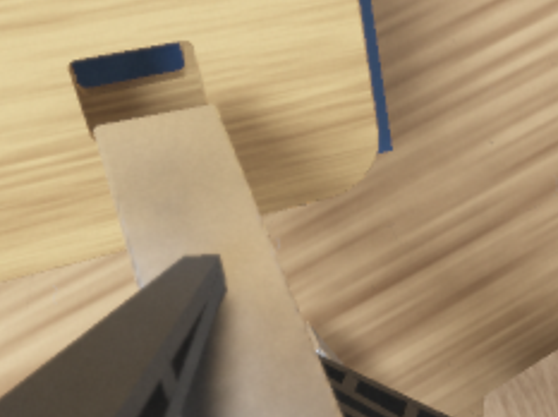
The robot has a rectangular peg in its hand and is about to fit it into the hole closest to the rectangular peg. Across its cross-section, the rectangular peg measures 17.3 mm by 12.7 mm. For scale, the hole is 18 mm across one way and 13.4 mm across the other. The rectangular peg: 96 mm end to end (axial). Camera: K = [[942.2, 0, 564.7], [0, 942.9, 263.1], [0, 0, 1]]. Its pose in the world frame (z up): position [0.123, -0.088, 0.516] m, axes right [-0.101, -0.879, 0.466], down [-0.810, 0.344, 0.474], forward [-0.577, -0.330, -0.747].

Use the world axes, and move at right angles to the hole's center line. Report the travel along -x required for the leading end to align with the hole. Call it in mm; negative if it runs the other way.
-6

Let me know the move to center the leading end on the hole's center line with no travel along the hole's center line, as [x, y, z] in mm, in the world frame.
[6.1, 0.0, 0.0]

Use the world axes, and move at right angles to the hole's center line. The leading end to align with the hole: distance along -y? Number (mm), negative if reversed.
0

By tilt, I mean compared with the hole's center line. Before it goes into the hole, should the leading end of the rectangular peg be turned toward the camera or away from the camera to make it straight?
away

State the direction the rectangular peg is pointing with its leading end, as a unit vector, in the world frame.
[0.28, -0.03, -0.96]

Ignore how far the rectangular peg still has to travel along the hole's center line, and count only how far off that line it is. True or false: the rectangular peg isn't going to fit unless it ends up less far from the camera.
True

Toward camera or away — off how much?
6 mm away from the camera.

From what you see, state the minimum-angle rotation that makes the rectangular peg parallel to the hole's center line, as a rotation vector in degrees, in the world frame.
[2, 16, 0]

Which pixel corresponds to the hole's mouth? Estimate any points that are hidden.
[142, 91]

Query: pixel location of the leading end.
[163, 146]

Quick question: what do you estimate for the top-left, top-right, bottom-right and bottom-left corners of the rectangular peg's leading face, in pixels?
[91, 125], [215, 101], [227, 165], [112, 190]

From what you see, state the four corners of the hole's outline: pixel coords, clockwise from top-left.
[65, 61], [191, 38], [212, 118], [93, 143]

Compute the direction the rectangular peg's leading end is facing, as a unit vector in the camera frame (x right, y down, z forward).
[-0.45, -0.69, 0.57]

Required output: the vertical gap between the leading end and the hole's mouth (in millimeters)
8

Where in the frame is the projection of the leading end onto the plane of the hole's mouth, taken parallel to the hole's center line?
[155, 126]

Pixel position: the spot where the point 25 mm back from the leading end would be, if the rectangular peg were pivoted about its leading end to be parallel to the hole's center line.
[191, 218]
